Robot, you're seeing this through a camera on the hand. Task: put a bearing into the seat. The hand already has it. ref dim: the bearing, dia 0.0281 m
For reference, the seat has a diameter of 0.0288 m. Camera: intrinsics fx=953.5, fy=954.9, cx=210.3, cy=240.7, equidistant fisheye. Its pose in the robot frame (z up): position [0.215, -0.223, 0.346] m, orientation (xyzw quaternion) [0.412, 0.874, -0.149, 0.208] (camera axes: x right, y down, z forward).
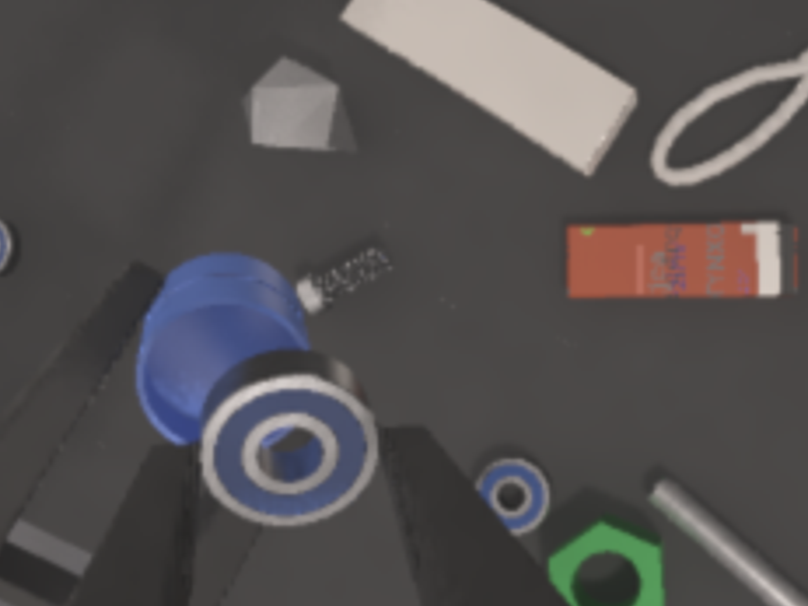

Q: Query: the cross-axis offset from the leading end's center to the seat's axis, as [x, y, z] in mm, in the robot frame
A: [4.4, -7.1, 5.2]
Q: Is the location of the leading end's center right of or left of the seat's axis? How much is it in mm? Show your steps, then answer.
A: Leading end at (285, 425), seat at (225, 380)
Gap along the axis ≈ 13.3 mm
Pushed straight in, it lands at (281, 387)
Its miss has a component of 55.2 px right
Scale that way ≈ 5.72 px/mm
Offset = 55.2 / 5.72 = 9.7 mm
Answer: 9.7 mm right
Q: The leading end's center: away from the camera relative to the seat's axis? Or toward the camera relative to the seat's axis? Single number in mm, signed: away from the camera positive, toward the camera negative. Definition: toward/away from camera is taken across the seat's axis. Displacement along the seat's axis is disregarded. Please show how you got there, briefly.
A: Leading end at (285, 425), seat at (225, 380)
Gap along the axis ≈ 13.3 mm
Pushed straight in, it lands at (281, 387)
Its miss has a component of 11.2 px away from the camera
Scale that way ≈ 5.07 px/mm
Offset = 11.2 / 5.07 = 2.2 mm
Answer: 2.2
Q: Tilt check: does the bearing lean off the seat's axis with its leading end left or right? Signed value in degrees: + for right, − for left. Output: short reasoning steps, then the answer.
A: Leading end at (285, 425)
10 mm back along its center line: (291, 458)
If it were straight, that would be at (289, 457)
The difference has a component of 1.3 px right
At about 6.51 px/mm, that's 1.3 / 6.51 = 0.2 mm
Its rear end leans asin(0.2 / 10) = 1° that way, so its leading end points left
Answer: -1
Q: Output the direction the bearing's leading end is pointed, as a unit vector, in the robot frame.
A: [-0.04, -0.63, -0.78]
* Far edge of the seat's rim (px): (230, 450)
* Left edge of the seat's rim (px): (143, 385)
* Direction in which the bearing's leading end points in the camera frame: [-0.01, -0.35, 0.94]
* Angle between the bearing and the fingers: 3°
